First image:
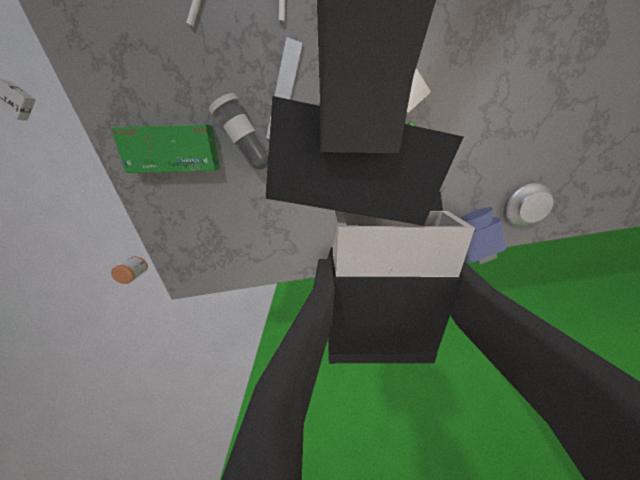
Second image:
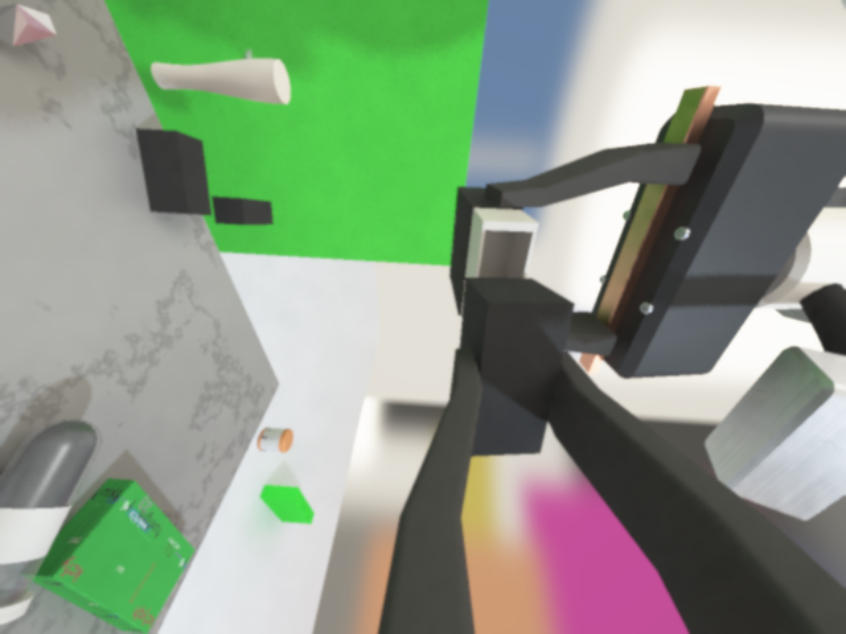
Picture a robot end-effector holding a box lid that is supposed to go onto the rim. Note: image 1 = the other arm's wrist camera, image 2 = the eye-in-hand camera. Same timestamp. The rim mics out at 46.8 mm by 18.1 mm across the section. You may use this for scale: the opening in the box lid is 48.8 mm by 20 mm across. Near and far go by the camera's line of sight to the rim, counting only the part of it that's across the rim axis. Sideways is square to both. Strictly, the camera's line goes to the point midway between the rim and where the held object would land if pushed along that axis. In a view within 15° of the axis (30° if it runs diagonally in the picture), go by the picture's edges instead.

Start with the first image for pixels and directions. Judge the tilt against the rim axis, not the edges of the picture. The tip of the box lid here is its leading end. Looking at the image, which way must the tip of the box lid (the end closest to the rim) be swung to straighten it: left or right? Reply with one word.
right
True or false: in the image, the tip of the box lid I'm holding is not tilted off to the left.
False
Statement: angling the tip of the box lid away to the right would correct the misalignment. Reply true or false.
true
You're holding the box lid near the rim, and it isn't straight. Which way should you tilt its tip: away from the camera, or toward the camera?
toward
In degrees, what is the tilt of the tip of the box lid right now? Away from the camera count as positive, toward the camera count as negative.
+2°
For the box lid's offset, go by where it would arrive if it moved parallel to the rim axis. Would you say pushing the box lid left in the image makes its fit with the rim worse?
Yes
